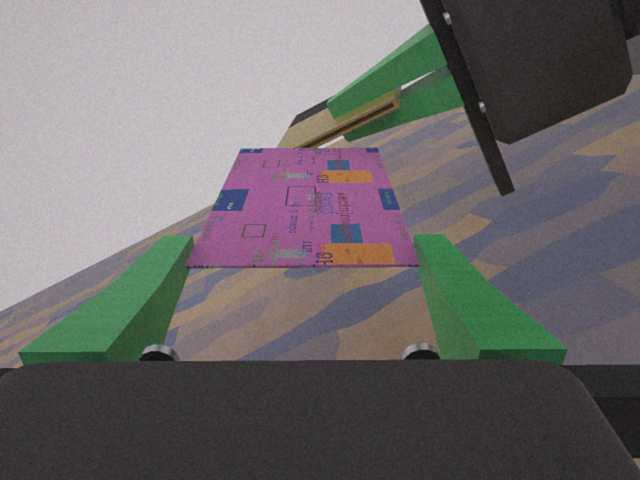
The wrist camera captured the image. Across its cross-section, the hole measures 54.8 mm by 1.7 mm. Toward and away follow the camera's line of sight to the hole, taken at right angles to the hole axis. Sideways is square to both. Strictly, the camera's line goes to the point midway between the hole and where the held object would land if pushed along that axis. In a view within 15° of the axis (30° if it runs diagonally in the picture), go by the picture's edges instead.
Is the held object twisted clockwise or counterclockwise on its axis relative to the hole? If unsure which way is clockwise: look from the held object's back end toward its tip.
Clockwise
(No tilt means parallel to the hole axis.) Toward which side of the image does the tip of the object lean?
Left
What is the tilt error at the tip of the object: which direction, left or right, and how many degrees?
Left, 7°
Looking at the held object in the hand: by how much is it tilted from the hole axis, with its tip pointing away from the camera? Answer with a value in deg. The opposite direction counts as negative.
9
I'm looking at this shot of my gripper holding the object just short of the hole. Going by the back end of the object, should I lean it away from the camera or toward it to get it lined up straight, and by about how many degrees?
Away from the camera, 9°
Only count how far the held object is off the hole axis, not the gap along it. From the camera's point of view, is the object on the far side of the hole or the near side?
The far side
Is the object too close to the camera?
No.
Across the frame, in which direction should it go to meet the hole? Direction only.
right
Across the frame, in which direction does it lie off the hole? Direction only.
left
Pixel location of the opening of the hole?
[330, 135]
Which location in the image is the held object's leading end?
[309, 148]
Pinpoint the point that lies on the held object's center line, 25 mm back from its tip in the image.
[307, 171]
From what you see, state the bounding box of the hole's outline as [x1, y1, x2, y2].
[274, 103, 392, 163]
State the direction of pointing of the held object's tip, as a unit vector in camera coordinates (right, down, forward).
[0.00, -0.49, 0.87]
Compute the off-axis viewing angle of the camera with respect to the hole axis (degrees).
24
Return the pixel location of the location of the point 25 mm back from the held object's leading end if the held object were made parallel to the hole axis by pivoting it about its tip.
[295, 177]
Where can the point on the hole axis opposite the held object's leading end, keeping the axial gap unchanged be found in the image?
[328, 140]
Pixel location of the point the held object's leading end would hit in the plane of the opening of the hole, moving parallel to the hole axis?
[311, 143]
